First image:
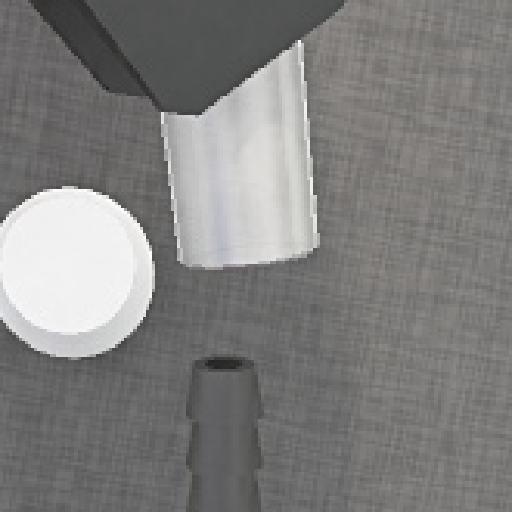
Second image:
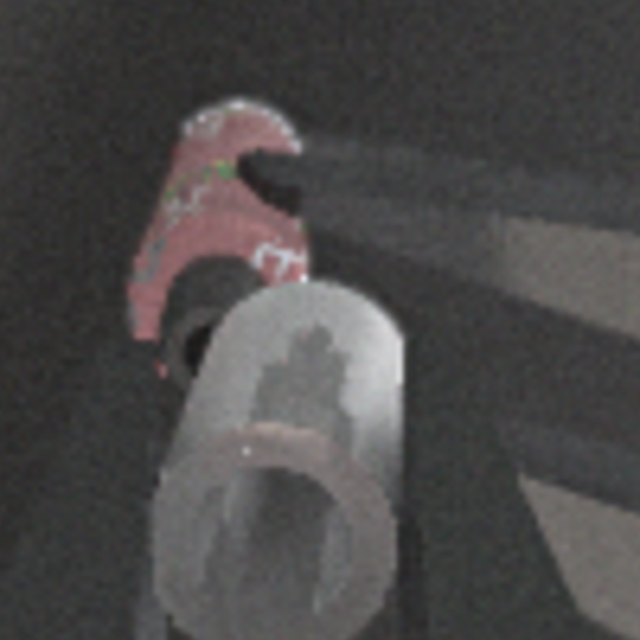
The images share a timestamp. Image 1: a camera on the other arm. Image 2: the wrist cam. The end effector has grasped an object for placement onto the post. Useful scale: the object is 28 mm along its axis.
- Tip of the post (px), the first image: (224, 363)
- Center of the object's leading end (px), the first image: (248, 254)
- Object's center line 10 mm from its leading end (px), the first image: (235, 126)
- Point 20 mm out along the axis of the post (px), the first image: (224, 125)
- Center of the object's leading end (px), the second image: (307, 381)
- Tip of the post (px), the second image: (212, 353)
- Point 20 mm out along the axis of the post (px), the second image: (203, 417)
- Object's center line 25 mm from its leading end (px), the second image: (274, 526)
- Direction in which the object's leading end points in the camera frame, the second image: [0.08, -0.21, 0.98]
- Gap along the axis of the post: 10.6 mm
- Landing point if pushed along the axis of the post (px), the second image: (305, 350)
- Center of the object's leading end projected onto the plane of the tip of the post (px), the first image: (247, 380)
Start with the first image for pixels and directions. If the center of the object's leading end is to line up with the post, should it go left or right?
Left
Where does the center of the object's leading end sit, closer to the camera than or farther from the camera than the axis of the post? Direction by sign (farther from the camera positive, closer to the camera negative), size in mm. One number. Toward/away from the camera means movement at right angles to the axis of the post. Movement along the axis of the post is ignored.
-5.0
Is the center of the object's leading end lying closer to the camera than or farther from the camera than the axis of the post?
Closer
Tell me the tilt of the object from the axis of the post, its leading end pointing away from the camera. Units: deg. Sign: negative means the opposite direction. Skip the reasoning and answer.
-2.0
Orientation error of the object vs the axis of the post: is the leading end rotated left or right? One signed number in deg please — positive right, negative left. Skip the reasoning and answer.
6.4
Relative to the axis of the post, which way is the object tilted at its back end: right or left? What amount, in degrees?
Left, 6.4°
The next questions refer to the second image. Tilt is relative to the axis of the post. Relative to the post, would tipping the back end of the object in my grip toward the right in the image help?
Yes
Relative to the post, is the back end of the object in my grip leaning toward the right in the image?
No
